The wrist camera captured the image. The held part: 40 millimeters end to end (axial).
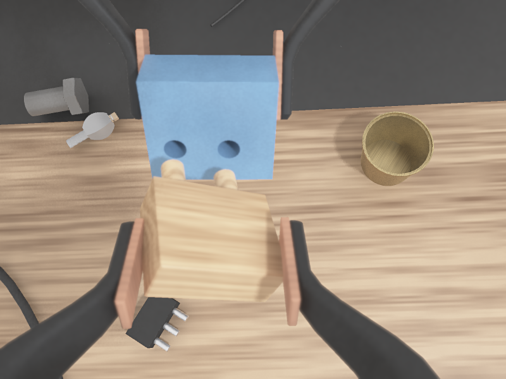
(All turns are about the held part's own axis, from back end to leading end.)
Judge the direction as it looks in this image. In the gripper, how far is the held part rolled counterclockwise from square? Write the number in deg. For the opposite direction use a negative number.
-24
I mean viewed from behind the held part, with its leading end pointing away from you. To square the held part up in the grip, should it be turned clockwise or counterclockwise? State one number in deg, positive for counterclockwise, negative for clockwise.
24
